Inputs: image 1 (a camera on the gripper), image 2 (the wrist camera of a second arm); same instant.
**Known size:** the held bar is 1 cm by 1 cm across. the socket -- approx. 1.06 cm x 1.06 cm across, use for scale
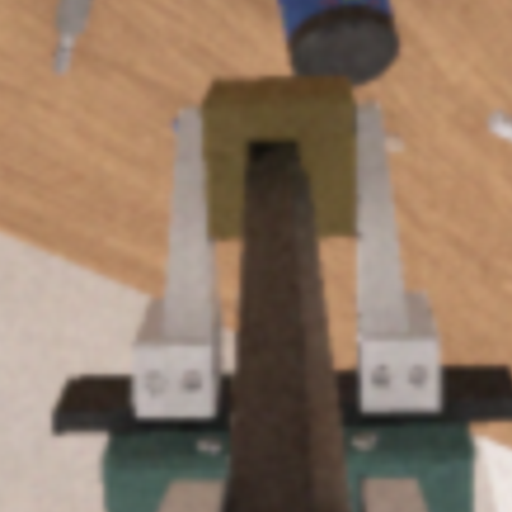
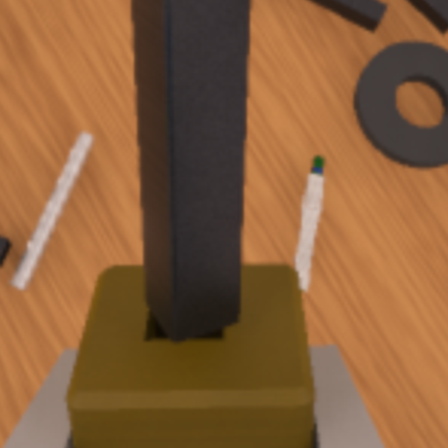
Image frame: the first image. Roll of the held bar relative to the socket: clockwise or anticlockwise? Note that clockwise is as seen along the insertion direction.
anticlockwise
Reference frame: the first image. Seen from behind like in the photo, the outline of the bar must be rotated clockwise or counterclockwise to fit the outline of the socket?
clockwise
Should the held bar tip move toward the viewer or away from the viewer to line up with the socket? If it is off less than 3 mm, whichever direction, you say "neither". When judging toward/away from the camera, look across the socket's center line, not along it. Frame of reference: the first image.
neither
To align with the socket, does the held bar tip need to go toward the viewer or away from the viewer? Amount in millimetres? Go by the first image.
toward, 1.3 mm
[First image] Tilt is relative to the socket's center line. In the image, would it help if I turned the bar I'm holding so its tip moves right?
Yes
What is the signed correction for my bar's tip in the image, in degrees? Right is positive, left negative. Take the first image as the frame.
2.3°
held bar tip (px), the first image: x=278, y=174
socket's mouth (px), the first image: x=273, y=165
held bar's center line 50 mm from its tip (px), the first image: x=281, y=267
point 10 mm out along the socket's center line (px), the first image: x=271, y=179
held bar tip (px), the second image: x=192, y=311
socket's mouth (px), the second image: x=185, y=314
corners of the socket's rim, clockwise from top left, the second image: x=151, y=292, x=224, y=291, x=223, y=339, x=143, y=340
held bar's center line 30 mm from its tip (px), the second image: x=190, y=108
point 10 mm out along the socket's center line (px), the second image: x=182, y=255
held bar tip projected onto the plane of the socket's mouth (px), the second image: x=192, y=321
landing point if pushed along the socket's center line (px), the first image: x=278, y=172
